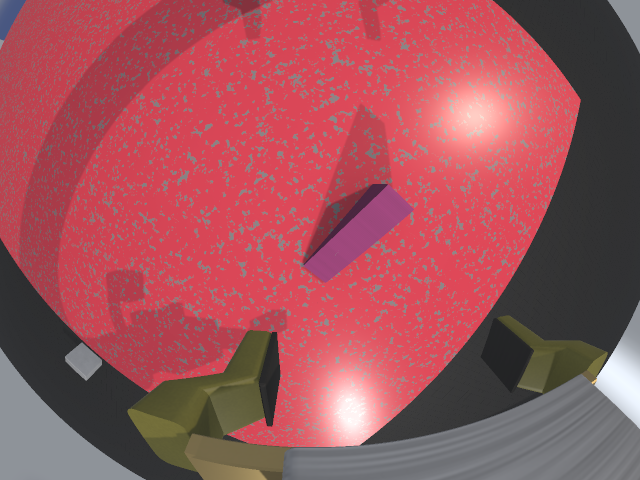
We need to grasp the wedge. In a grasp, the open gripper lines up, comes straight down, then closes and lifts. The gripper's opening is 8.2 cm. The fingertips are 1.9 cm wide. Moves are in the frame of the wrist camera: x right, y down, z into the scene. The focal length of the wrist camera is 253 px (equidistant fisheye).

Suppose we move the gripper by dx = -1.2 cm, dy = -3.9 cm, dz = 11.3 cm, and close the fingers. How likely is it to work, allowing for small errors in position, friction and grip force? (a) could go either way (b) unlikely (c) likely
c

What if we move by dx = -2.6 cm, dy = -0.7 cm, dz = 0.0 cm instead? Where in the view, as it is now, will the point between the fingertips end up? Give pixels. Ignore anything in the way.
[323, 335]

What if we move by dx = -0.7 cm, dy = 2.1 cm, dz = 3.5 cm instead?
[359, 361]

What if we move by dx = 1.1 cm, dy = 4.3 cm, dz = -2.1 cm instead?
[425, 467]

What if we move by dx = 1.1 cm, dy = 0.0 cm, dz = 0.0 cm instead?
[422, 348]
